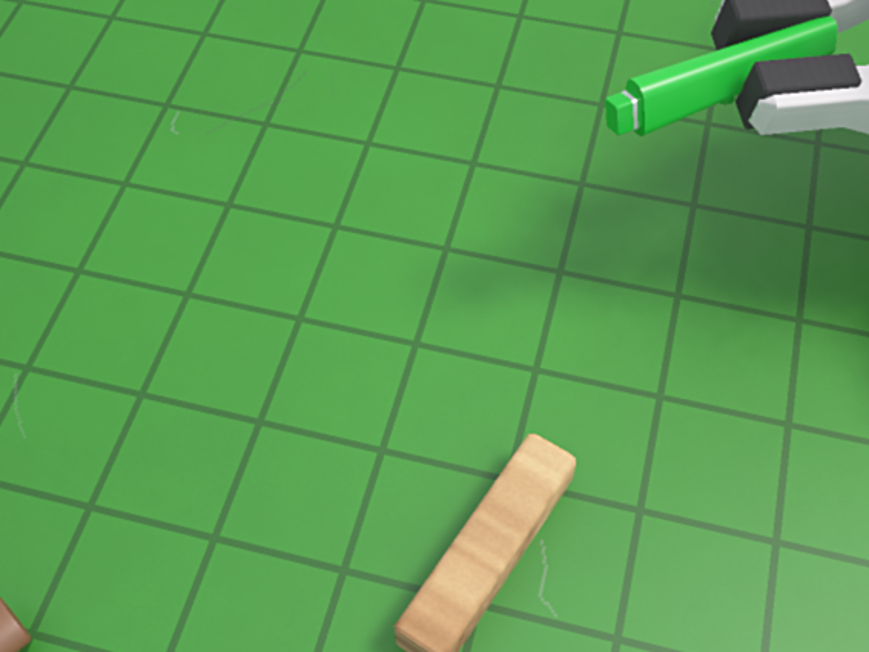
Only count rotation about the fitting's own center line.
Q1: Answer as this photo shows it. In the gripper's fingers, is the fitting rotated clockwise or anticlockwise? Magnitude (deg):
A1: Anticlockwise, 24°
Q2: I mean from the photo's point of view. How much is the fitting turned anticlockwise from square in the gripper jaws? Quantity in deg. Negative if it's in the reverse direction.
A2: +24
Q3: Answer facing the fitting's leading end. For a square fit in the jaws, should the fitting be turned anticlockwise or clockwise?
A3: Clockwise
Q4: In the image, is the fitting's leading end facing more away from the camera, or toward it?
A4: Toward
